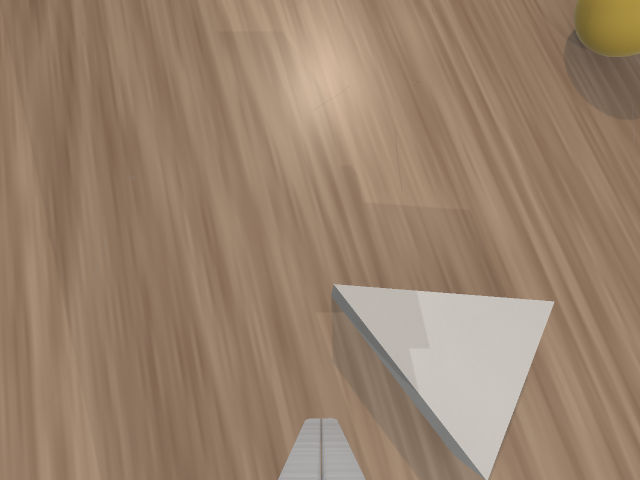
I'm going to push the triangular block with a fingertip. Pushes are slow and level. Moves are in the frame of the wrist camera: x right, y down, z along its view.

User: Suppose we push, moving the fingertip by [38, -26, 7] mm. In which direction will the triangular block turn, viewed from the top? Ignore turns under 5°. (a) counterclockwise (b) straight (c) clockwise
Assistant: c

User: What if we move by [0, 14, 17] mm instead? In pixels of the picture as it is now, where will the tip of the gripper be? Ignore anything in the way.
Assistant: [321, 441]
